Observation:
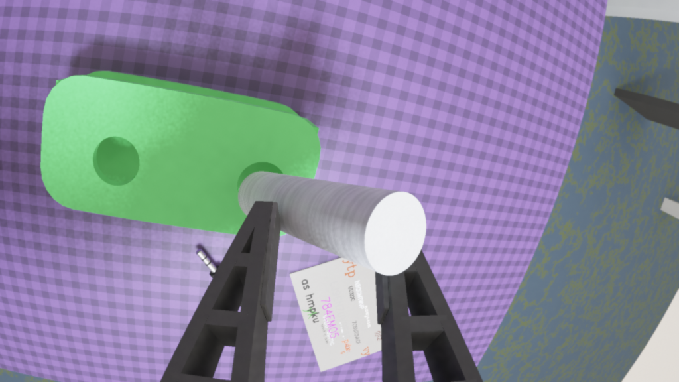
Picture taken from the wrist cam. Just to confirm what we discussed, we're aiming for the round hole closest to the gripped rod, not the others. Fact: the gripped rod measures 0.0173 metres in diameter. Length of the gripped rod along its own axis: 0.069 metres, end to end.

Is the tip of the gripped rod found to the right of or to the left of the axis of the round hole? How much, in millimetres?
1.4 mm left

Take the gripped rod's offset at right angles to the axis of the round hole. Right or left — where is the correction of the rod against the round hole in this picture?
Right

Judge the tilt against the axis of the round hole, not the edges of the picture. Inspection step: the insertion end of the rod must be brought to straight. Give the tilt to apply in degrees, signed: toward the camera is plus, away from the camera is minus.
8.5°

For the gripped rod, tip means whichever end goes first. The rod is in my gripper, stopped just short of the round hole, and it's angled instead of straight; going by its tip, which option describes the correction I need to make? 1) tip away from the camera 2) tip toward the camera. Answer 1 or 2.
2

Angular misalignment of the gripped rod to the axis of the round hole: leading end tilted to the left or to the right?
Left

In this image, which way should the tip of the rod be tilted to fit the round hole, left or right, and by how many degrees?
Right, 20.2 degrees

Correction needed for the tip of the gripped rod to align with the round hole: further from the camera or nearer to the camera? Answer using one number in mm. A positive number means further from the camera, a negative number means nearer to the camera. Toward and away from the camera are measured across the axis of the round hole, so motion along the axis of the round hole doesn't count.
-0.3
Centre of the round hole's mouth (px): (261, 185)
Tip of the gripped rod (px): (260, 195)
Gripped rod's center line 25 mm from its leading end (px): (293, 205)
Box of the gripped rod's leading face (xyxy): [238, 171, 282, 219]
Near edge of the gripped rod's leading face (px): (252, 173)
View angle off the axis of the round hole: 21.1°
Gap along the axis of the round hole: 8.3 mm
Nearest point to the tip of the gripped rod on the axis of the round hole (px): (264, 193)
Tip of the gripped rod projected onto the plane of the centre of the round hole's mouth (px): (258, 187)
